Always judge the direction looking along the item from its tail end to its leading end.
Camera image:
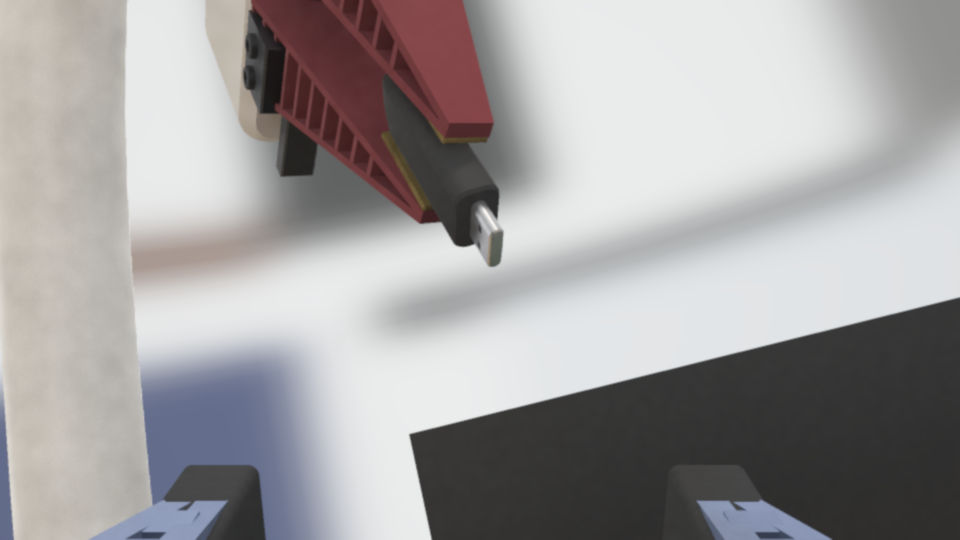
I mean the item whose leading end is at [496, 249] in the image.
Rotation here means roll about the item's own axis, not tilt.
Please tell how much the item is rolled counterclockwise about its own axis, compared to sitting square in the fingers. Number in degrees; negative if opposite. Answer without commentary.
-15
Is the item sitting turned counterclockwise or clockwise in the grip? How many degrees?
Clockwise, 15°
